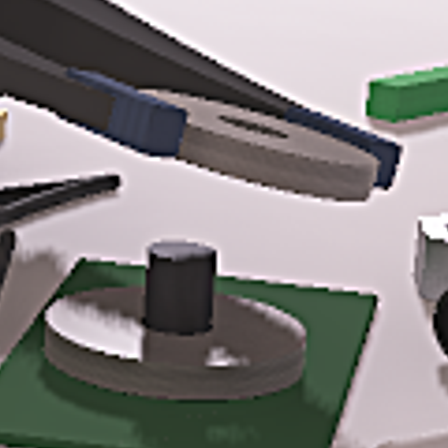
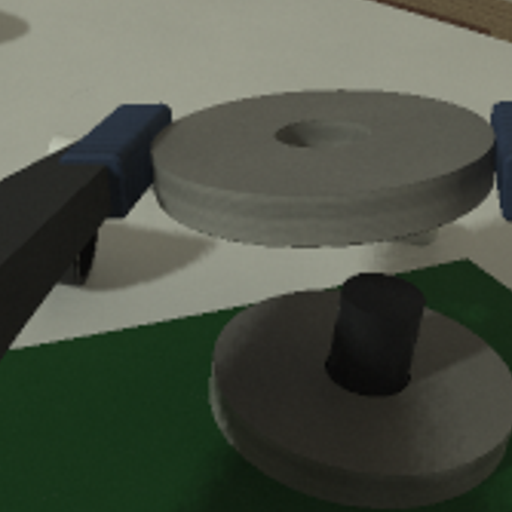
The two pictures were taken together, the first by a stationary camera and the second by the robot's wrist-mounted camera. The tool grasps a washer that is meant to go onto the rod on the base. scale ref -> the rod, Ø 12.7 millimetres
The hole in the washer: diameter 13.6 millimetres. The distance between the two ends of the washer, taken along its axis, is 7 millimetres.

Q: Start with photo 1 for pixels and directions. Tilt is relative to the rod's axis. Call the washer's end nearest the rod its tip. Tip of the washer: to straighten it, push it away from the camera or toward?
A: Away

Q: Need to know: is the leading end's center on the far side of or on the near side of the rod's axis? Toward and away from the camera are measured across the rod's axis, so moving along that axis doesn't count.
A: far side
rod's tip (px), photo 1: (182, 250)
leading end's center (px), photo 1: (243, 162)
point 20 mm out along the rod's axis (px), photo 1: (191, 144)
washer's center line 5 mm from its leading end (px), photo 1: (250, 136)
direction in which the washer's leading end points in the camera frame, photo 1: [-0.27, 0.93, 0.24]
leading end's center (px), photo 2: (324, 178)
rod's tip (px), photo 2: (383, 294)
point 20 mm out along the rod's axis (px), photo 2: (409, 172)
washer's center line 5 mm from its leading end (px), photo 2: (323, 145)
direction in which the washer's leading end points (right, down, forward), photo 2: [0.00, 0.95, 0.32]
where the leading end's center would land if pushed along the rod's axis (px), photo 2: (308, 273)
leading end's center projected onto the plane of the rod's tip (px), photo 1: (236, 245)

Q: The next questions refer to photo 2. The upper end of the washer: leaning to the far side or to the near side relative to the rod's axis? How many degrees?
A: 3 degrees to the far side

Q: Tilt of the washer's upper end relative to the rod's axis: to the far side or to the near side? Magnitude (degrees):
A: 3 degrees to the far side
